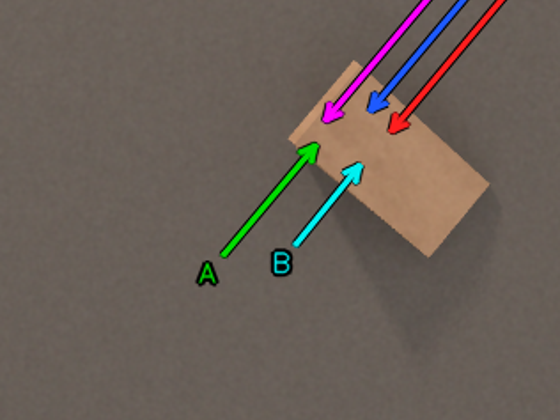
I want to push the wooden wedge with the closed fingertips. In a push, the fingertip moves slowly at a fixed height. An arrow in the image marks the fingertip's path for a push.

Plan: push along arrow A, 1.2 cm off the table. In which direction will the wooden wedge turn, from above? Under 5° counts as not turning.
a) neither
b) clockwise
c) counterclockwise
b
